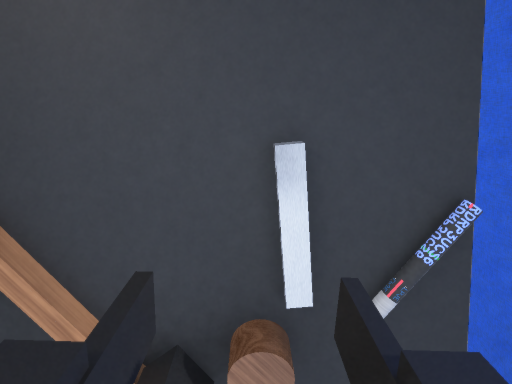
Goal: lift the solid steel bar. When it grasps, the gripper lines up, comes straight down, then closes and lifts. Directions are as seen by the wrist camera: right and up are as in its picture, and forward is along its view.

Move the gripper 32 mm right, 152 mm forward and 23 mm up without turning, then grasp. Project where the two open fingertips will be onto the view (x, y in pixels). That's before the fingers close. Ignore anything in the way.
[255, 207] and [328, 209]

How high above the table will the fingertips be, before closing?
4 mm

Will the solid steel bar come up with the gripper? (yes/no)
yes
